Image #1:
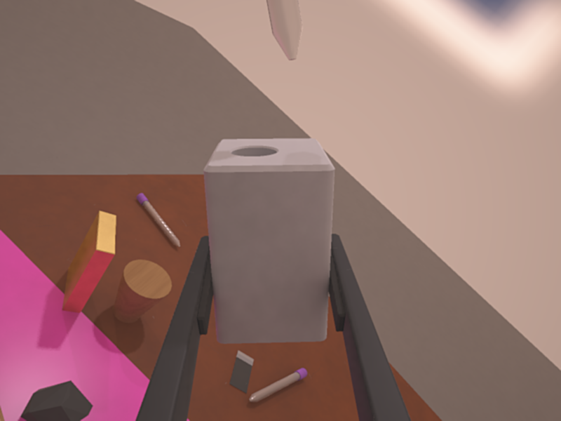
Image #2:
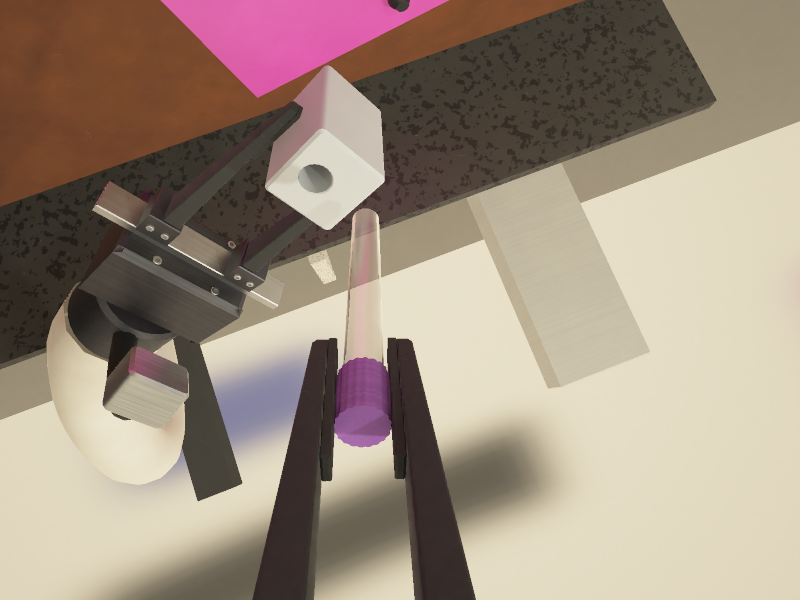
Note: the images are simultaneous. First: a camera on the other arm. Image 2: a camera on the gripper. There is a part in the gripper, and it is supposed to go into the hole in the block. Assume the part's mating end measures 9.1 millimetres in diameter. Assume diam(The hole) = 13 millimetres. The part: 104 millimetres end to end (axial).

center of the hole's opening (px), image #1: [254, 150]
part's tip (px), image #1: [292, 59]
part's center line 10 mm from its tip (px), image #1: [286, 24]
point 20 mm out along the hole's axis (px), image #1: [251, 76]
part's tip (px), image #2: [365, 211]
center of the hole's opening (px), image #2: [315, 179]
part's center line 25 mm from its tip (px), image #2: [365, 243]
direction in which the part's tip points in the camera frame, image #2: [-0.05, -0.53, 0.84]
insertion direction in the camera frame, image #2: [-0.05, -0.73, 0.69]
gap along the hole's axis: 24.0 mm
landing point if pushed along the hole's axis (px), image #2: [365, 172]
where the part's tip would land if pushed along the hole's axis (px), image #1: [291, 139]

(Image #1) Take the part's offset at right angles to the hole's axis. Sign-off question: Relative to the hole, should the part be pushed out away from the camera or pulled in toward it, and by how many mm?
In toward the camera, 15.7 mm

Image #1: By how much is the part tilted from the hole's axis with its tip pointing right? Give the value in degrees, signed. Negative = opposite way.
10

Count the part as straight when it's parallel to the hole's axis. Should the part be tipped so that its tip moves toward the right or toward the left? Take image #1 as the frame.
Its tip should move toward the left.

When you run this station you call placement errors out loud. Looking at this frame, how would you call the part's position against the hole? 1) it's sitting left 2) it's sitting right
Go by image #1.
2

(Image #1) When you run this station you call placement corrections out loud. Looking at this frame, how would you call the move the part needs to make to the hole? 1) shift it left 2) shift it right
1

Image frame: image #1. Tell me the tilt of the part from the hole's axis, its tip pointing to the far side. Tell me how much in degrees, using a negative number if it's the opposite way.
-10

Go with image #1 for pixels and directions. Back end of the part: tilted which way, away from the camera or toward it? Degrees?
Away from the camera, 10°
